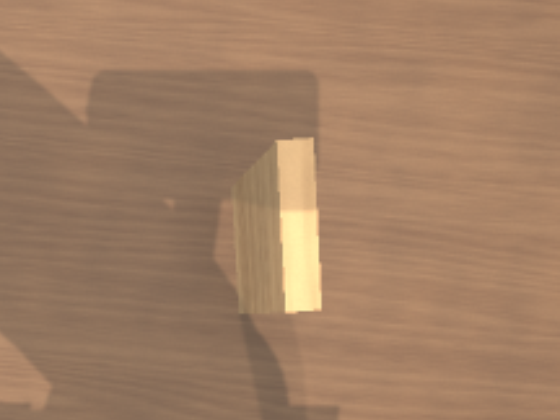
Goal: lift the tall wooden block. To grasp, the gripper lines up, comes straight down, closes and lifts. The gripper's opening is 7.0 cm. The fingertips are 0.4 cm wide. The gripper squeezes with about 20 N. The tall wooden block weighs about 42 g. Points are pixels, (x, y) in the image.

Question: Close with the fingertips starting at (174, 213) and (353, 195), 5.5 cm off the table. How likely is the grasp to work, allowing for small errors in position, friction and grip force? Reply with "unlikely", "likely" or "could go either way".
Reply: likely
